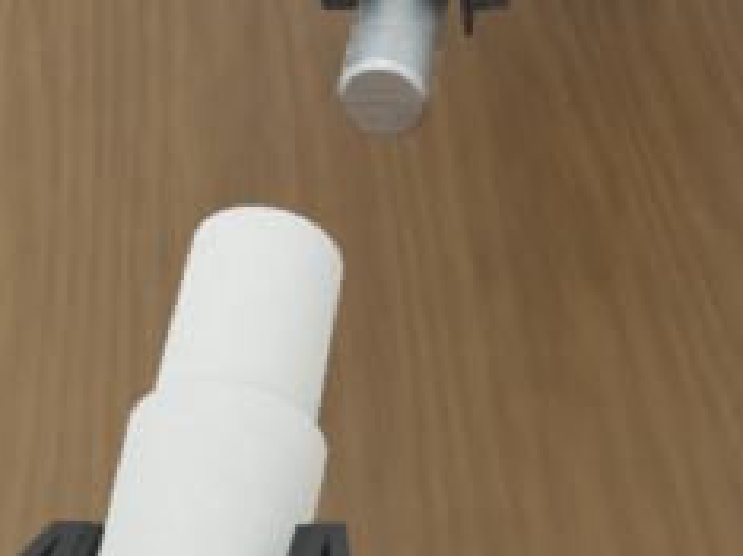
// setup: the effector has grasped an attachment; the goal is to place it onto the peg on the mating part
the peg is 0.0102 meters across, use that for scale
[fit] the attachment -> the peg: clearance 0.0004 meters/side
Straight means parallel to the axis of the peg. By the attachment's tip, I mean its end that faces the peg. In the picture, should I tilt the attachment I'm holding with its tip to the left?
No

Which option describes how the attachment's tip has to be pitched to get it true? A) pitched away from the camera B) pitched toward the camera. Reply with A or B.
A

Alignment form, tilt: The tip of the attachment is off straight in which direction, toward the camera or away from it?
The tip is off straight by 6° toward the camera.

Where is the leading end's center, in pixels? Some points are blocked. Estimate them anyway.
[268, 256]

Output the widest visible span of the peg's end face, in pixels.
81

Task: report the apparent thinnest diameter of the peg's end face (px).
65

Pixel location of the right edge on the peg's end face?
[421, 113]

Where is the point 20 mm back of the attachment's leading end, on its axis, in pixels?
[233, 420]

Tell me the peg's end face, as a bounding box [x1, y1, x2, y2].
[342, 68, 422, 135]

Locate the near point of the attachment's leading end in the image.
[279, 207]

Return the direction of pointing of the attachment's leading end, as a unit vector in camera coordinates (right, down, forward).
[0.01, -0.80, 0.60]

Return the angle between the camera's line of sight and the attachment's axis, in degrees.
49

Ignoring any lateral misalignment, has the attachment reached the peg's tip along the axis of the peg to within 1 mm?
No

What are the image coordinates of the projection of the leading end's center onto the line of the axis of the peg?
[346, 267]

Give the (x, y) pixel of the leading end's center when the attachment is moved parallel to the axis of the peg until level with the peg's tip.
[313, 92]
